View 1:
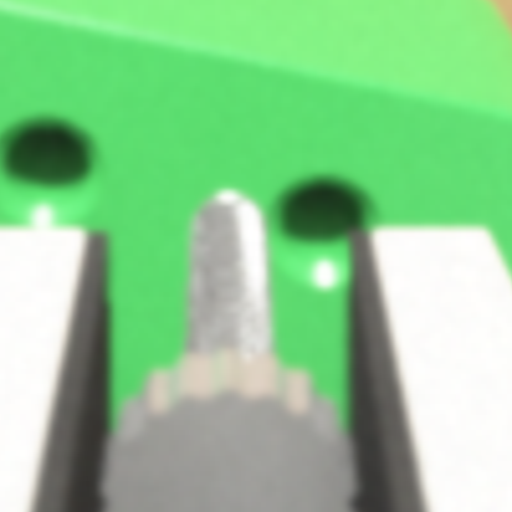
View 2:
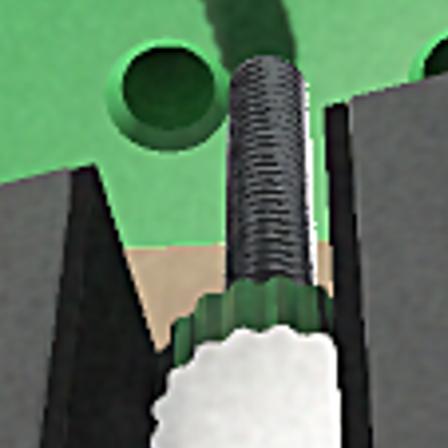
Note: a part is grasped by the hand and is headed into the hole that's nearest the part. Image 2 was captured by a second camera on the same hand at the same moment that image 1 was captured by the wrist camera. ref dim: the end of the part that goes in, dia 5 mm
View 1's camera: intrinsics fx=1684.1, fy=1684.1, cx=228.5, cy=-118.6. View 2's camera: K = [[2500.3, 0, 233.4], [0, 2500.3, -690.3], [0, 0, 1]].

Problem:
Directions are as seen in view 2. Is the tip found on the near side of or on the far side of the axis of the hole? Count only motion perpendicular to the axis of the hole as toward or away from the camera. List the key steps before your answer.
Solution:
View 2: tip at (267, 89), hole at (167, 95)
View 1: tip at (229, 228), hole at (323, 229)
Let g be the gap along the axis, d the offset away from view 2's camera, and s the offset to the right in view 2
s ≈ 6.1 mm
In view 2 it looks -0.7 mm out along the axis: 0.5 g + 0.86 d - 0.03 s = -0.7
In view 1 it looks -0.9 mm out along the axis: 0.4 g - 0.83 d - 0.38 s = -0.9
Solving: g = 1.0 mm, d = -1.2 mm
Answer: Near side
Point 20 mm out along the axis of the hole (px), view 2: (156, 291)
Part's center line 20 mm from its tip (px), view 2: (270, 285)
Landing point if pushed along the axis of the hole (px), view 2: (267, 79)
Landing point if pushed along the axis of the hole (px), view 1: (229, 221)

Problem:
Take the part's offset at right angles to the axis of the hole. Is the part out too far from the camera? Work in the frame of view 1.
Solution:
No

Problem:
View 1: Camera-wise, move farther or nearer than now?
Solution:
Farther

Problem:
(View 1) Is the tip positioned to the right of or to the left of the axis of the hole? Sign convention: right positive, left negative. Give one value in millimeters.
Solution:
-6.2
